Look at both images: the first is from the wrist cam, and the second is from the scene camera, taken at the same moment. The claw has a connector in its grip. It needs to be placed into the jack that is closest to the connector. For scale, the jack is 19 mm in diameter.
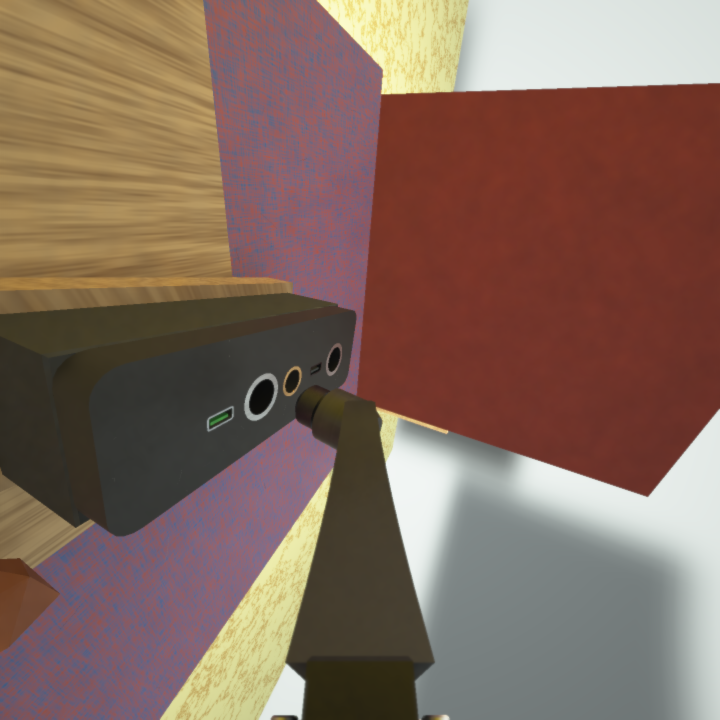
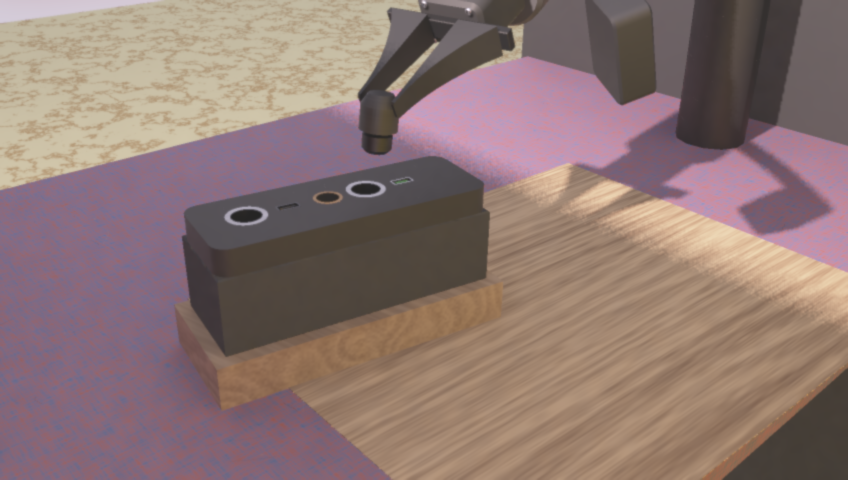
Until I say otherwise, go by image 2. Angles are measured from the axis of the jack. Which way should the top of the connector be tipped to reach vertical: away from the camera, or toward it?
toward
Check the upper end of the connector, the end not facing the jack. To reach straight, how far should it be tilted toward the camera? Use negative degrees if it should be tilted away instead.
5°
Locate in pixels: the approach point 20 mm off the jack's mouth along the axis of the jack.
[365, 159]
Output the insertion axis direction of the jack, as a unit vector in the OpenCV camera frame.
[-0.02, 0.89, 0.46]
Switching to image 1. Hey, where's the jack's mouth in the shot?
[262, 396]
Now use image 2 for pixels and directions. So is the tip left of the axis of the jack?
no
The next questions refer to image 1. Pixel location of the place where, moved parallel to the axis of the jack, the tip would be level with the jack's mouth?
[258, 385]
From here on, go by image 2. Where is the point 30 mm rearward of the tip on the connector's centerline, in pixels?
[380, 103]
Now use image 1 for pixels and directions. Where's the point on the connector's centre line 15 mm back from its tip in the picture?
[331, 414]
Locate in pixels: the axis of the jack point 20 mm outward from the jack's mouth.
[295, 409]
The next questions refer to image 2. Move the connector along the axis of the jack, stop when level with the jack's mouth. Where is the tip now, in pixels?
[376, 192]
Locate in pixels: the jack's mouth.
[365, 189]
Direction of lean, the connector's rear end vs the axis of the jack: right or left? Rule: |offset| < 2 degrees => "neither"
right
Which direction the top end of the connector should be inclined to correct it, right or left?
It should be inclined to the left.
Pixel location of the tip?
[376, 151]
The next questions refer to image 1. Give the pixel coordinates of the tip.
[304, 401]
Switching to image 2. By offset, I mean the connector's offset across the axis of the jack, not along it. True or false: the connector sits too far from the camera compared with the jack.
False
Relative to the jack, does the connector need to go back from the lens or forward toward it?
Back from the lens, 5 mm.
